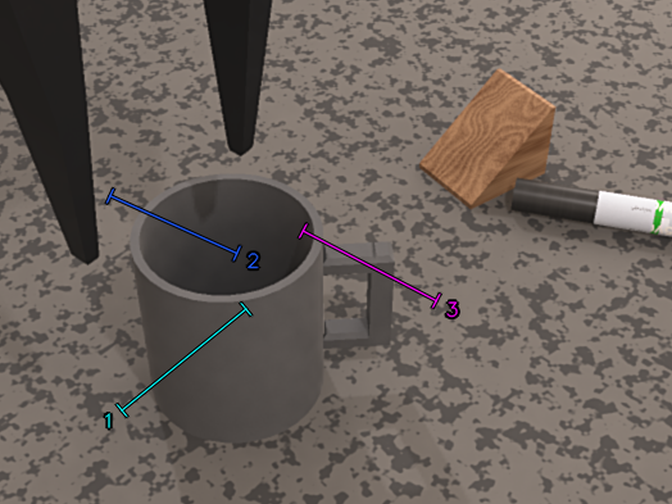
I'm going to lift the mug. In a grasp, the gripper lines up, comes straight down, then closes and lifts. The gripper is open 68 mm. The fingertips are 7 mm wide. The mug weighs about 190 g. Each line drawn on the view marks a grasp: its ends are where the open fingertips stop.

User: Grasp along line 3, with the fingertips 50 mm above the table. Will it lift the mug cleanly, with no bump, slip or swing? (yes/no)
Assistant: no
